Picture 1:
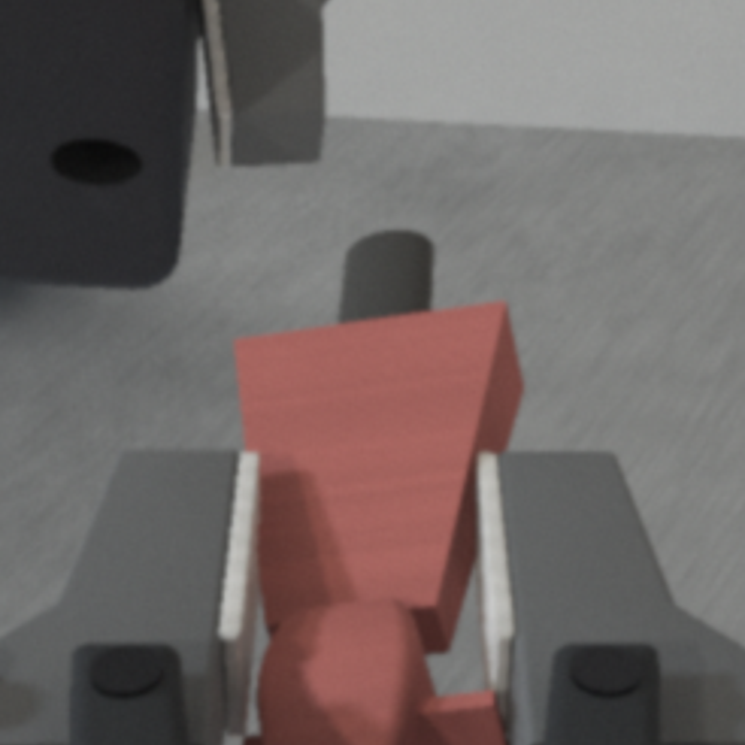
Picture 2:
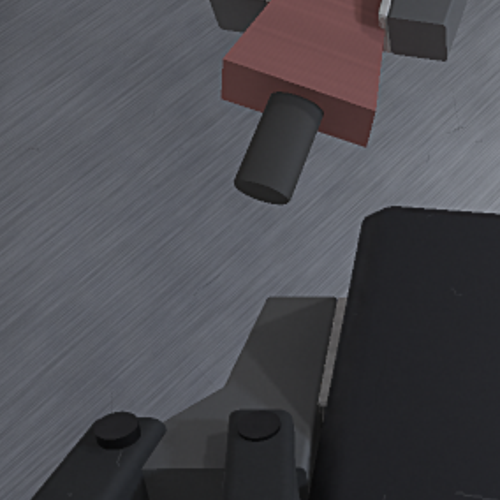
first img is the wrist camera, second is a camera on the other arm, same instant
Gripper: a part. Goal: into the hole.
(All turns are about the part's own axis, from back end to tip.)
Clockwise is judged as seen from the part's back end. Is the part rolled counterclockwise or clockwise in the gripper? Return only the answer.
counterclockwise
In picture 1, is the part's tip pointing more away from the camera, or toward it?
away
